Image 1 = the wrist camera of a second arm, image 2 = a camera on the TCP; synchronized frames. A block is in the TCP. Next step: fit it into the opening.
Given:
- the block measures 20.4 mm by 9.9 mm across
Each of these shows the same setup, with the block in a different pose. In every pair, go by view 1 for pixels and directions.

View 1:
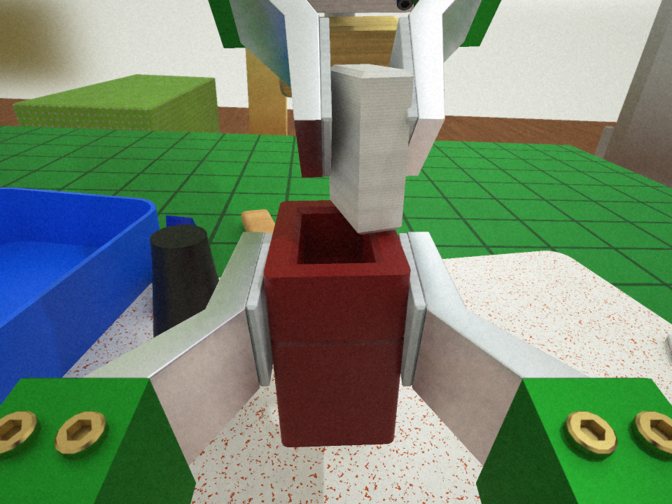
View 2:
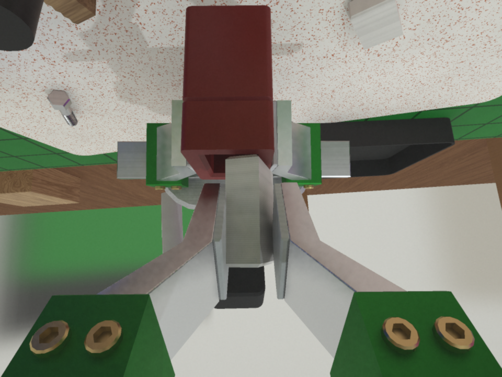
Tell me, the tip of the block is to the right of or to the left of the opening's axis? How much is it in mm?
6.3 mm right
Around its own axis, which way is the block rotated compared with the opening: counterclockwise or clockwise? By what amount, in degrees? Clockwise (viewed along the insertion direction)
15 deg counterclockwise
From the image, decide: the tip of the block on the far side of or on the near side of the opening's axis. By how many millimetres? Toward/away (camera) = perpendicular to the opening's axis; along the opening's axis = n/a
6.8 mm to the far side
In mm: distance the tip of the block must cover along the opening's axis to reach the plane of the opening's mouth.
0.7 mm

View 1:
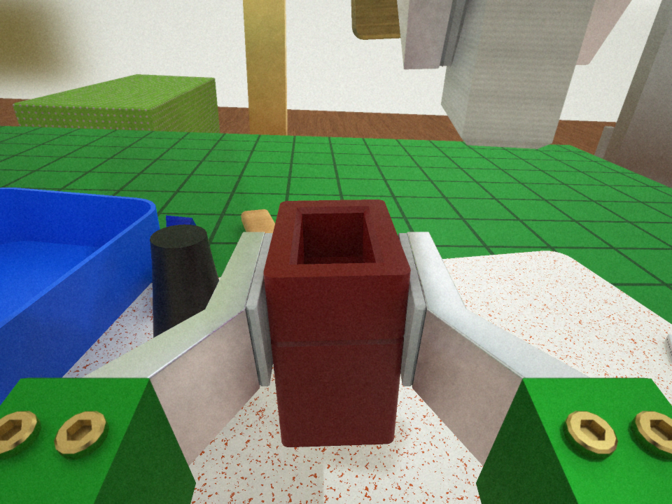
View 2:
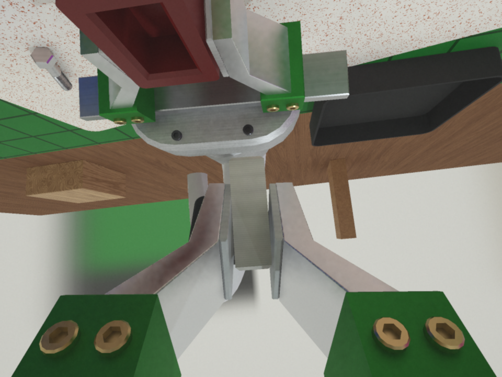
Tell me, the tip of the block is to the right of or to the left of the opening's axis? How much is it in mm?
23.8 mm right
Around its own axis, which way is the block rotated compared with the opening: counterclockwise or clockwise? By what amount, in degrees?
8 deg clockwise
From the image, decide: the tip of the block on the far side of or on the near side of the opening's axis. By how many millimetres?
19.8 mm to the near side
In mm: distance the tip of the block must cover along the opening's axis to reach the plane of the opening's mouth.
26.3 mm

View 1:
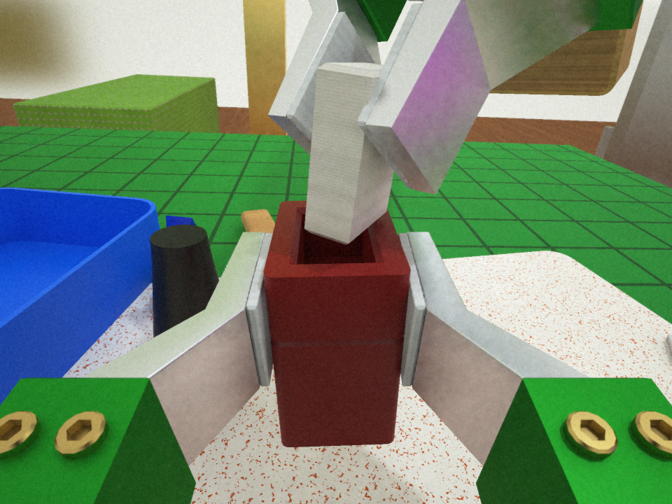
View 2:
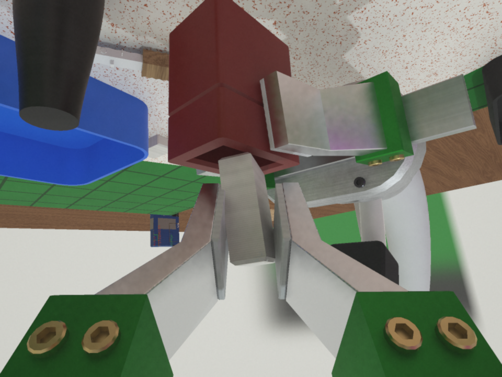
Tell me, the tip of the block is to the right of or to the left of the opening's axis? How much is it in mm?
2.9 mm right
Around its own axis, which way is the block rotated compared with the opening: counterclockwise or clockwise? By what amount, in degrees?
29 deg clockwise
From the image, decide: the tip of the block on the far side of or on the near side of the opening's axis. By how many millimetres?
0.4 mm to the far side
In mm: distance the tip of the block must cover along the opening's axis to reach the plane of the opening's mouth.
1.6 mm

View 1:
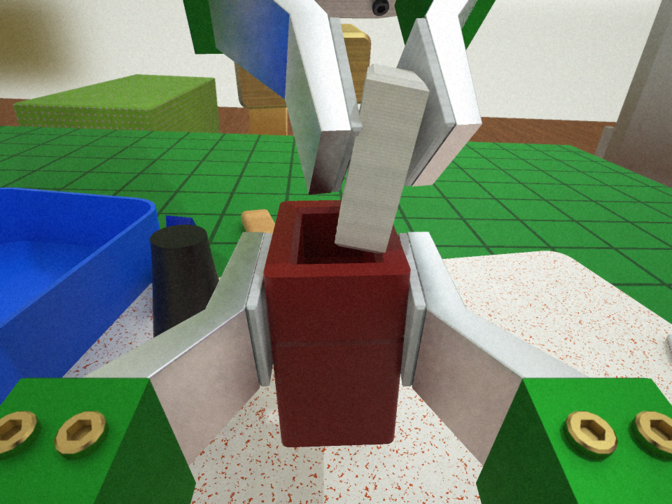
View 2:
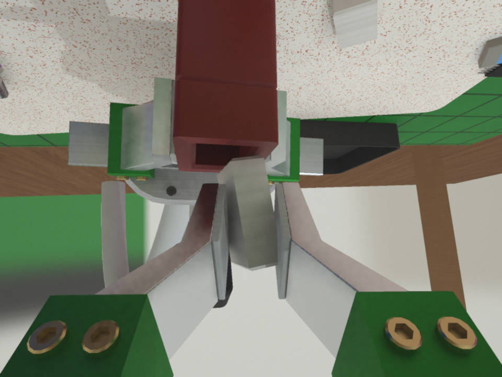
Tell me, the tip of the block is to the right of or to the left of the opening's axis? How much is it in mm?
5.5 mm right
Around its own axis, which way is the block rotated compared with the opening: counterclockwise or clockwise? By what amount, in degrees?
6 deg clockwise
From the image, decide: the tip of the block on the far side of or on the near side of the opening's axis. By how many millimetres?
1.0 mm to the near side
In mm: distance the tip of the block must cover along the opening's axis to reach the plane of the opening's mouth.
1.0 mm

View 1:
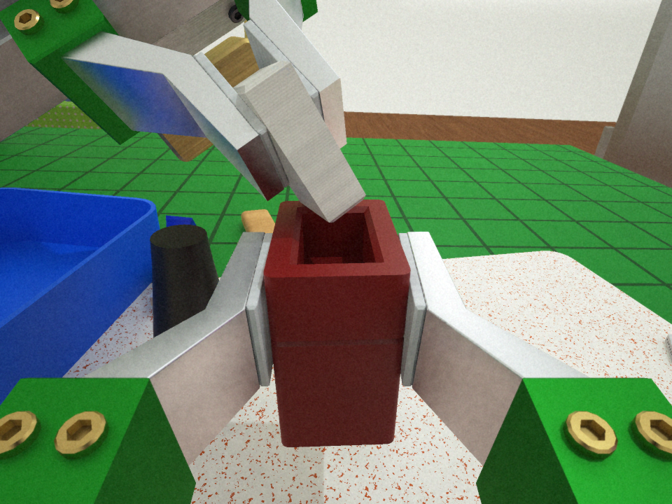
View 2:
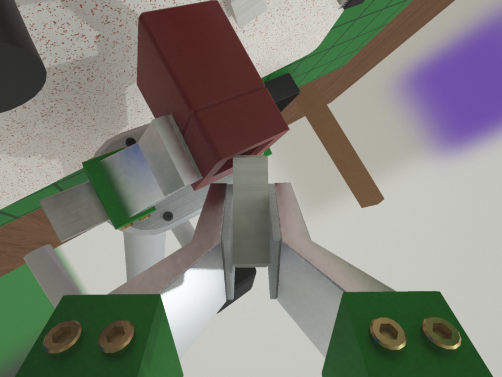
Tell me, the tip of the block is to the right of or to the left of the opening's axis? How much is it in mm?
0.4 mm left
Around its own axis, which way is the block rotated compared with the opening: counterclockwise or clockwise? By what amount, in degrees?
22 deg counterclockwise
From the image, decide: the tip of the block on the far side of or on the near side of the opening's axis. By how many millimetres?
8.7 mm to the far side
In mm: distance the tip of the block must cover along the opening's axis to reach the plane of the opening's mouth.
3.3 mm
